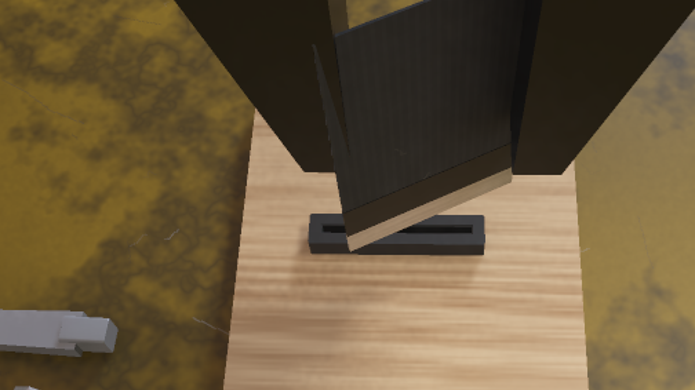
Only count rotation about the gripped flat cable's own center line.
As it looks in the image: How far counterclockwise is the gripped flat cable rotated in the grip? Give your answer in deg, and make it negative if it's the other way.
27

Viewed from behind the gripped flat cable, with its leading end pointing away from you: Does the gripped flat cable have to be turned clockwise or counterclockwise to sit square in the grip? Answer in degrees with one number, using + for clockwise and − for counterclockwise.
27
